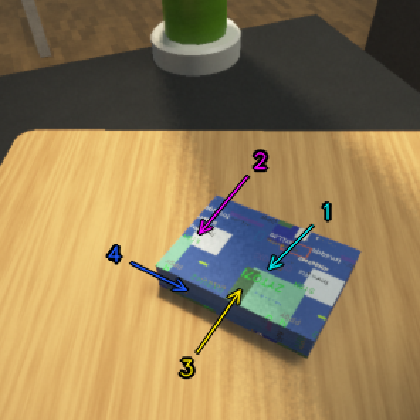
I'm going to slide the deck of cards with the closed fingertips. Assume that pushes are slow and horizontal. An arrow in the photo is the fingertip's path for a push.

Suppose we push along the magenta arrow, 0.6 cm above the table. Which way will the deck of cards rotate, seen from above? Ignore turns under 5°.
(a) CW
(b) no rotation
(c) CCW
c
